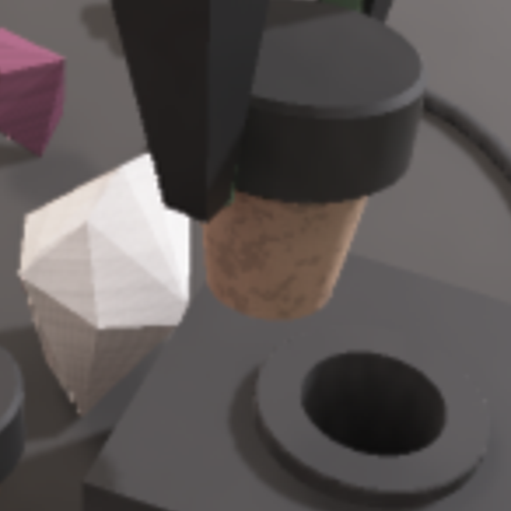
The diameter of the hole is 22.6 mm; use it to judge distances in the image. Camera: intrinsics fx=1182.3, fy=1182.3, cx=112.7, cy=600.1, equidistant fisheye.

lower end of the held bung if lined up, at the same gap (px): (399, 298)
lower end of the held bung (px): (269, 280)
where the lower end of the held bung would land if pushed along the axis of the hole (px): (254, 385)
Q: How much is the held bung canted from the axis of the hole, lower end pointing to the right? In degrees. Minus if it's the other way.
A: 0
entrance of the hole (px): (374, 401)
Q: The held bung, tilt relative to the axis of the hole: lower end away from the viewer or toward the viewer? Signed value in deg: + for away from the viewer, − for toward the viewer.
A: 0
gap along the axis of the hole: 20 mm
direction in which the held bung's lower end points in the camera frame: [-0.02, 0.59, 0.81]
